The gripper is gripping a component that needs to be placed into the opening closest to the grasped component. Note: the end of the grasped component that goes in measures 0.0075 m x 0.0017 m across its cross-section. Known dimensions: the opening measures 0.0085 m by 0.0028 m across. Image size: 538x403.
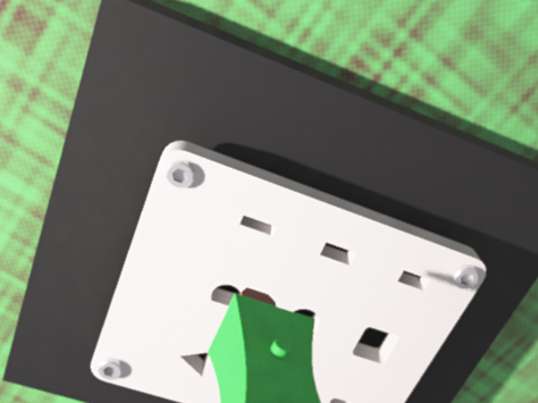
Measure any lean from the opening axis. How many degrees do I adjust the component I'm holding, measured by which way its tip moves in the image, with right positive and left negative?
3.0°

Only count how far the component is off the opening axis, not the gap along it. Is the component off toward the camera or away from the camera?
away from the camera
